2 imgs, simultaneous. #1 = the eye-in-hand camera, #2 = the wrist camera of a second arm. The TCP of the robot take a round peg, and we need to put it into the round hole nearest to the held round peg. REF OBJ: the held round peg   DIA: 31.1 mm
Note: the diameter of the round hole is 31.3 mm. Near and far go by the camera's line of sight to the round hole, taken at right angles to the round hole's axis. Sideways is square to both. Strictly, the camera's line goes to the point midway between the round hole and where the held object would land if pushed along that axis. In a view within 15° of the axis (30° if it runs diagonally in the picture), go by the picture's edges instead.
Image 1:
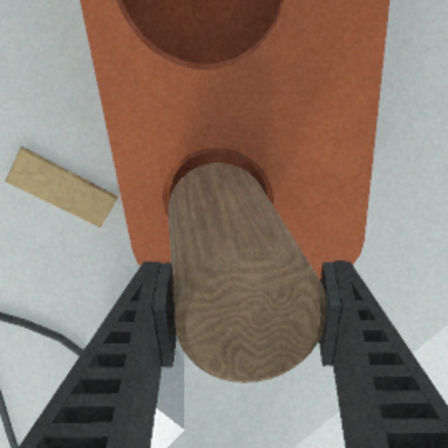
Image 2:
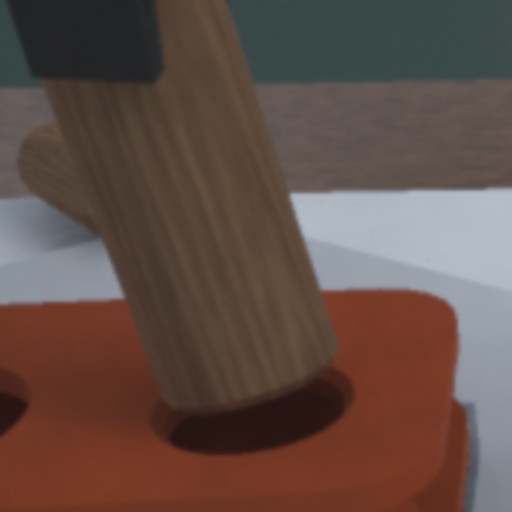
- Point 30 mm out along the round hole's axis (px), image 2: (224, 248)
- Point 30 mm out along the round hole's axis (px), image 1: (214, 252)

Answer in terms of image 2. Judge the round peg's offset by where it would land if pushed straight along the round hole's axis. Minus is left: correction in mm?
-1.1 mm
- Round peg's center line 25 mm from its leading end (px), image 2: (208, 247)
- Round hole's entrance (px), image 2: (254, 403)
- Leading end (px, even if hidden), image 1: (217, 211)

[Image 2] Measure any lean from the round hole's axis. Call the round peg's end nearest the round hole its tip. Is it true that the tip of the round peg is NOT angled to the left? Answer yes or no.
yes

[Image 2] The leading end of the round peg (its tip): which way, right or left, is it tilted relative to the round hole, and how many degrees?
Right, 8.2°
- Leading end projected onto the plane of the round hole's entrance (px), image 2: (260, 403)

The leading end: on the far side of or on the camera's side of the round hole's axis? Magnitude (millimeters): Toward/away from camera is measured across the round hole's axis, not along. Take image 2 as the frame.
0.4 mm to the camera's side

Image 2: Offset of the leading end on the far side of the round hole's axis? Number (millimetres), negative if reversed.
-0.4
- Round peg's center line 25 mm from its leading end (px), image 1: (226, 238)
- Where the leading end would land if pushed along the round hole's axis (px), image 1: (218, 204)
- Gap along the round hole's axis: 4.4 mm
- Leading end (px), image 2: (256, 381)
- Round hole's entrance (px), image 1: (218, 201)

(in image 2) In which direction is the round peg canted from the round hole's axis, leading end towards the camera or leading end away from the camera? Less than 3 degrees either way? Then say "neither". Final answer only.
Towards

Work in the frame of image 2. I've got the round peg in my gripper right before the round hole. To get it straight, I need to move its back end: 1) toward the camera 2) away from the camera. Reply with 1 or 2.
1
